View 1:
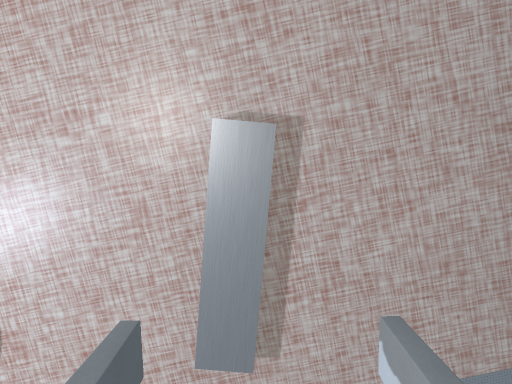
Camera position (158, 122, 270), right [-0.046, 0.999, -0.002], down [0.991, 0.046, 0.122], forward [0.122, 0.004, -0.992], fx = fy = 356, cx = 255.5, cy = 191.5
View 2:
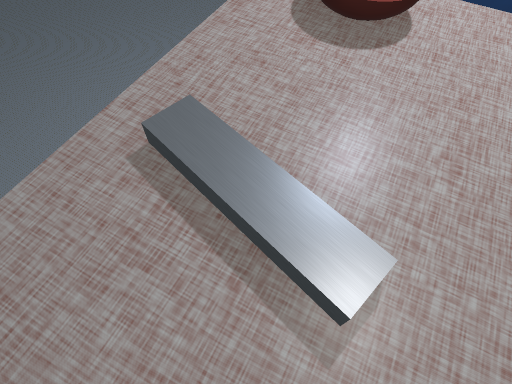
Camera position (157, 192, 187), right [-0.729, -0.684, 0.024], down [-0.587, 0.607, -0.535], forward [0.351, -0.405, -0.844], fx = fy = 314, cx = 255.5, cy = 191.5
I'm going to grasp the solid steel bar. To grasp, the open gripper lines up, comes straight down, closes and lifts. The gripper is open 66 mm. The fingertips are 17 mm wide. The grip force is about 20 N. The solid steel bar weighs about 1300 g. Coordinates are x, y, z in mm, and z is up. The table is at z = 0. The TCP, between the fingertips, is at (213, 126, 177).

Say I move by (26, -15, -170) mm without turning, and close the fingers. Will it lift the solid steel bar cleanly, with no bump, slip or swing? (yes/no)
yes

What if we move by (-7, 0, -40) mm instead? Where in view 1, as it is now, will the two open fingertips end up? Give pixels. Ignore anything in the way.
(175, 273) and (345, 270)

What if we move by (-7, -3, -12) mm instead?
(143, 307) and (357, 304)

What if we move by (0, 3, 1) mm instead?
(152, 351) and (391, 348)
